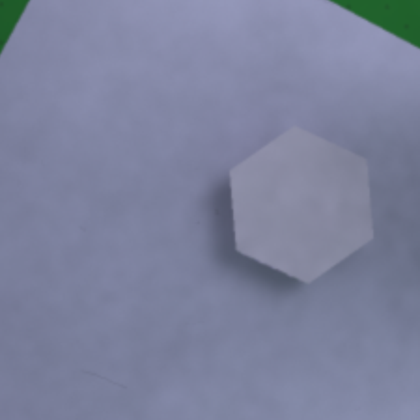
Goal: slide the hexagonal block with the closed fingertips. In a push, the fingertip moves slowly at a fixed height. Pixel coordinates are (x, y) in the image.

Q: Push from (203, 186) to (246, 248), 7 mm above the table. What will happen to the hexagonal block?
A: It slides, and turns counterclockwise by about 20° (seen from above).
